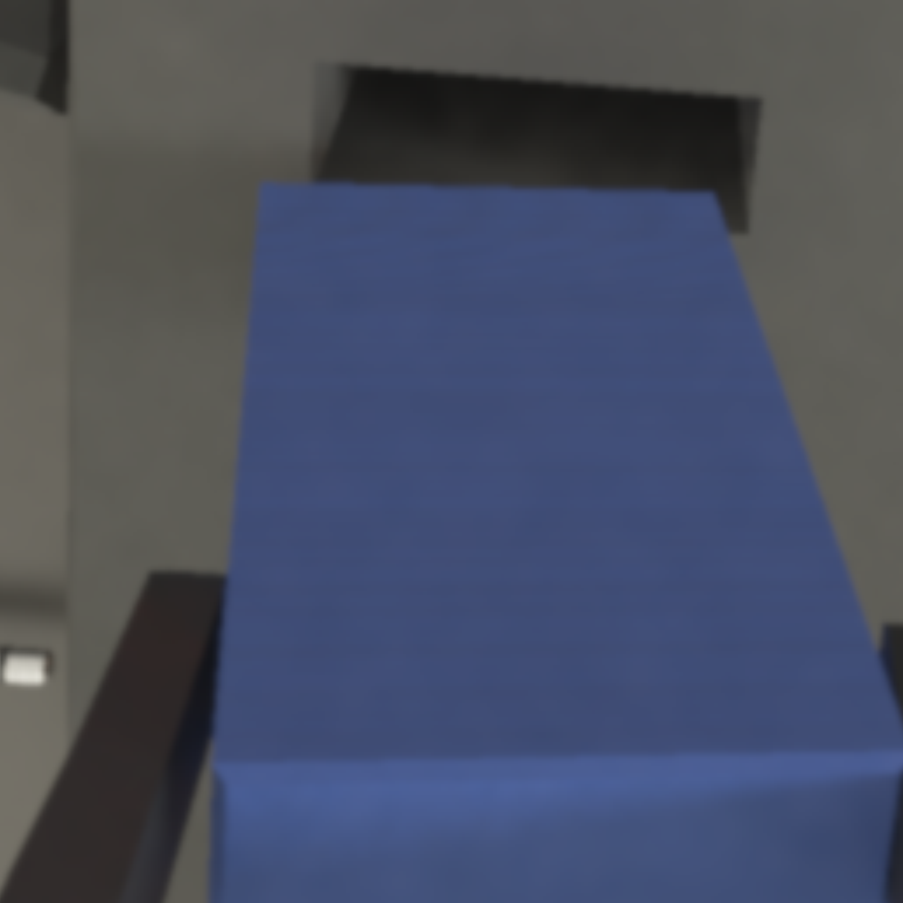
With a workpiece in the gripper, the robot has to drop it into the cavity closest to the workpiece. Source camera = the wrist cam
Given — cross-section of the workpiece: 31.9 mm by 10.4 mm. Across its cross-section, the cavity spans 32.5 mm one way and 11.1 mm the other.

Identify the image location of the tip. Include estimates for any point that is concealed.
(485, 250)
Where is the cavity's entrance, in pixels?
(534, 149)
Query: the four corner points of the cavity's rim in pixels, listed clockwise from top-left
(314, 61), (762, 97), (748, 235), (308, 200)
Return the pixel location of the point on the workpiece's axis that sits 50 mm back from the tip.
(541, 687)
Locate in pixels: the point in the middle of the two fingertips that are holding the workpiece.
(554, 647)
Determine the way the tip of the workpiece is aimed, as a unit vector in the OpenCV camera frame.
[-0.14, -0.32, 0.94]
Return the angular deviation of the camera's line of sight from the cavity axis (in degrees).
24°
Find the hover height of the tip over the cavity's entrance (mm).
5.8 mm
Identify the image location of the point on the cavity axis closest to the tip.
(529, 182)
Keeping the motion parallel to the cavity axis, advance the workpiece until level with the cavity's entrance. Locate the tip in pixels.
(491, 215)
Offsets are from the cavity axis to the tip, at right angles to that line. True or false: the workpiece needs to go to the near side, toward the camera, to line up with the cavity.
True
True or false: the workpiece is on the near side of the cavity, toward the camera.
False
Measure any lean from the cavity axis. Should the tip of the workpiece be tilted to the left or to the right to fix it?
The tip should be tilted to the right.
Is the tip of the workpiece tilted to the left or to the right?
The tip is tilted to the left.
